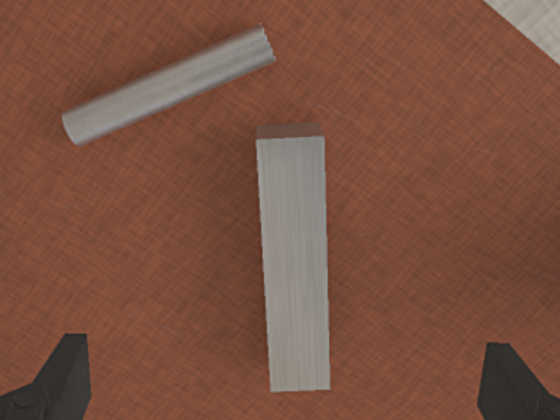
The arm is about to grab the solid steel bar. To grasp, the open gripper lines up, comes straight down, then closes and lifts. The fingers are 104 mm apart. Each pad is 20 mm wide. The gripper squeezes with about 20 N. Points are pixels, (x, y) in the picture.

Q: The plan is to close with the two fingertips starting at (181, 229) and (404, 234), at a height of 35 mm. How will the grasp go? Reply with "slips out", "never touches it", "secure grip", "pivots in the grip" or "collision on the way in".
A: never touches it
